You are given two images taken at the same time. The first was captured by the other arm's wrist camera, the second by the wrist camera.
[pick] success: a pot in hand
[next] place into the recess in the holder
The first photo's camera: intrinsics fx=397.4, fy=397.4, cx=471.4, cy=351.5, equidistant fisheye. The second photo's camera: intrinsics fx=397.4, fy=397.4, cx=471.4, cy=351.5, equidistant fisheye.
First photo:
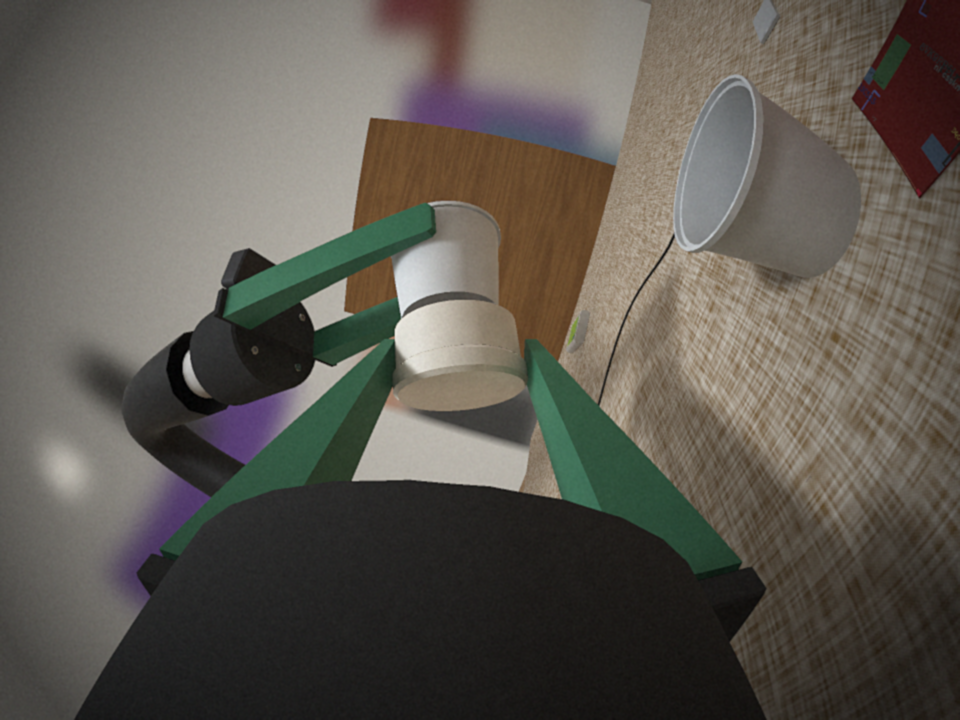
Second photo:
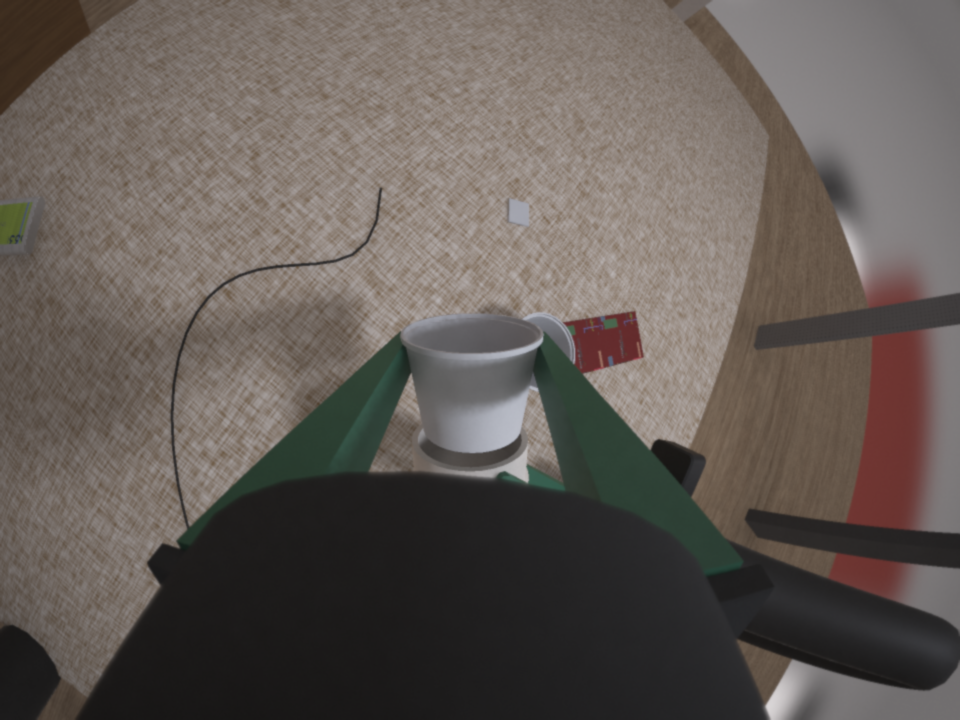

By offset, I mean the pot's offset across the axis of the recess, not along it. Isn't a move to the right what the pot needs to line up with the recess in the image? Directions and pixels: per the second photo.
No
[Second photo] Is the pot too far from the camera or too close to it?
Too close to the camera, by 1.3 mm.
